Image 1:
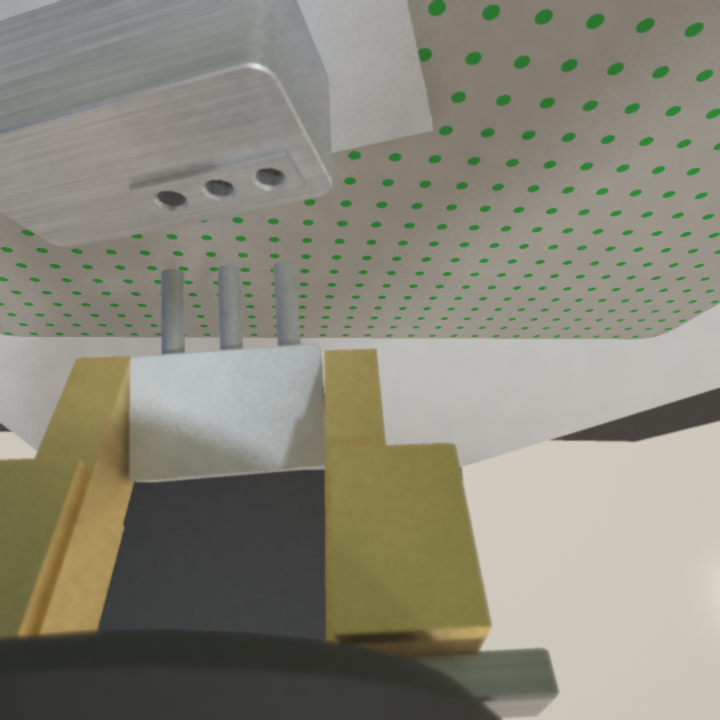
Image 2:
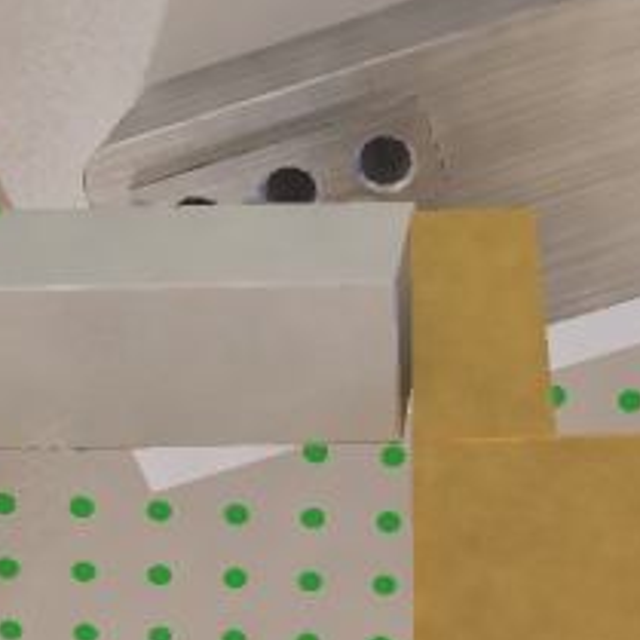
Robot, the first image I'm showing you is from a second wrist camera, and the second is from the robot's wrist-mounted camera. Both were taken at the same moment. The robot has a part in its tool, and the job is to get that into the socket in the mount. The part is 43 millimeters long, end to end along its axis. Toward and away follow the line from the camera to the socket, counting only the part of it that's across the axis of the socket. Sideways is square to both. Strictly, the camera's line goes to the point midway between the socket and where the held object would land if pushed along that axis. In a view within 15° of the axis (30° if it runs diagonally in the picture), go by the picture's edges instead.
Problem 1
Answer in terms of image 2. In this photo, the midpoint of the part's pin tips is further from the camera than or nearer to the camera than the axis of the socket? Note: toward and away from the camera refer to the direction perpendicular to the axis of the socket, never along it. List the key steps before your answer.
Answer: Image 2: leading end at [253, 219], socket at [290, 193]
Image 1: leading end at [228, 269], socket at [219, 190]
Let g be the gap along the axis, d the offset away from image 2's camera, and s the offset to the right in image 2
s ≈ -3.0 mm
In image 2 it looks 3.8 mm out along the axis: 0.35 g + 0.94 d + 0.03 s = 3.8
In image 1 it looks 16.1 mm out along the axis: 0.82 g - 0.57 d - 0.08 s = 16.1
Solving: g = 17.6 mm, d = -2.4 mm
=> nearer
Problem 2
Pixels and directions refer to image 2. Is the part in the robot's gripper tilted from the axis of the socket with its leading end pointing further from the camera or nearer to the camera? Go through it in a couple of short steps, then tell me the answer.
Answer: Leading end at [253, 219]
30 mm back along its center line: [189, 310]
If it were straight, that would be at [208, 343]
The difference has a component of 25.3 px nearer to the camera
At about 10.66 px/mm, that's 25.3 / 10.66 = 2.4 mm
Its back end leans asin(2.4 / 30) = 5° that way, so its leading end points further from the camera
=> further
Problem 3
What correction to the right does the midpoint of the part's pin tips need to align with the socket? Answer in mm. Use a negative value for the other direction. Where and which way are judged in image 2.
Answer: +3.0
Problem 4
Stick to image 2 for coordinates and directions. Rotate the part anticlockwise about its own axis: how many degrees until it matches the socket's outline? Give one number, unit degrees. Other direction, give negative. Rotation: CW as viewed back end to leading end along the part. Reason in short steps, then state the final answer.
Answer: Across its leading end, its midline runs from [119, 221] to [386, 216]
Matched to the socket, that would run from [128, 258] to [379, 179]
So it's rolled about 17° clockwise
=> +17
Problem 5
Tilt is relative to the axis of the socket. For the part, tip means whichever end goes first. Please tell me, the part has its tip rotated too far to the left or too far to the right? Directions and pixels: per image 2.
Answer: Too far to the right.
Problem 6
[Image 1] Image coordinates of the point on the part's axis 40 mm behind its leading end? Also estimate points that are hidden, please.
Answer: [235, 456]
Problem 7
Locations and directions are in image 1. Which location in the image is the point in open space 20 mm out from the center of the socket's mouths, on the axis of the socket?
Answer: [216, 272]
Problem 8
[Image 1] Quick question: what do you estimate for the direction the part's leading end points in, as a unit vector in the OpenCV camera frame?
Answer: [-0.08, -0.97, 0.22]
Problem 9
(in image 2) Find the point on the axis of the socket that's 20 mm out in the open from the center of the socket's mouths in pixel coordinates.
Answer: [271, 256]
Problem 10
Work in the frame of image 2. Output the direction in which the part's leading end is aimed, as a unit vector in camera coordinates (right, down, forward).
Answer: [0.00, -0.27, 0.96]
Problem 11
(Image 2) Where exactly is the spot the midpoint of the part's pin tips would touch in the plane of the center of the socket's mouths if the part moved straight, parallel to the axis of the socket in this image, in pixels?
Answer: [272, 166]
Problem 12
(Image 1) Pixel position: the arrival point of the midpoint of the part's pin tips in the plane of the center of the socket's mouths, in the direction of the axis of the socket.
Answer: [231, 199]
